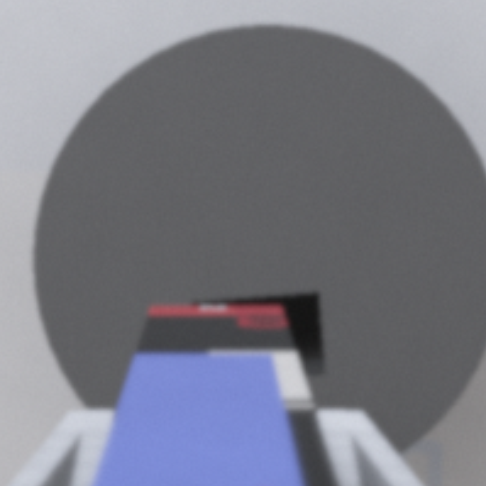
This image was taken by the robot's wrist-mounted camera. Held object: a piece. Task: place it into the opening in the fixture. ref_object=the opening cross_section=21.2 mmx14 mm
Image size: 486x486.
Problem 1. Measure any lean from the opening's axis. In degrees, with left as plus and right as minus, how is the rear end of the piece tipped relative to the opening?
-4.3°
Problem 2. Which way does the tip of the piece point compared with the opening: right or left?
Left
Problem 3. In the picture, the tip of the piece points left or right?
left
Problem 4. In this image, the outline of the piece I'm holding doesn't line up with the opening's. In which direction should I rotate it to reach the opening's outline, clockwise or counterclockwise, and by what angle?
Counterclockwise, 5.2°.
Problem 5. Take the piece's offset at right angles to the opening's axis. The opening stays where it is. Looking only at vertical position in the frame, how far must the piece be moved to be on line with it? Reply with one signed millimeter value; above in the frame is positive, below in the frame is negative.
-4 mm
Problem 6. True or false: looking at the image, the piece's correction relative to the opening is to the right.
True
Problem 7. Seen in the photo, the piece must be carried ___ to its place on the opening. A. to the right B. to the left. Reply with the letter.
A
